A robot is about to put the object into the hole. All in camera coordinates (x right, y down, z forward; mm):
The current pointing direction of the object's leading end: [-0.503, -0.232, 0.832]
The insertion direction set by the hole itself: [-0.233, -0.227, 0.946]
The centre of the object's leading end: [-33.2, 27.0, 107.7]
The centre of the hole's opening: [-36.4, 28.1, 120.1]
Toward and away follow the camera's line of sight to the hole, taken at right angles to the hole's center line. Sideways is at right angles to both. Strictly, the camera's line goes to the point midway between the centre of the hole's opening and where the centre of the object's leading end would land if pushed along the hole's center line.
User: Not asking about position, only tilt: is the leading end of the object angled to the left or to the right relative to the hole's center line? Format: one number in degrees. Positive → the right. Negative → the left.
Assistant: -17
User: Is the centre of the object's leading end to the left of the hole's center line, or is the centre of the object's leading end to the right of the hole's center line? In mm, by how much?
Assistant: 0 mm
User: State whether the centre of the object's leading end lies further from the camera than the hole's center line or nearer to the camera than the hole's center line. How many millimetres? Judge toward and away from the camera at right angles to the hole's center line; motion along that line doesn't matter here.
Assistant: 4 mm nearer
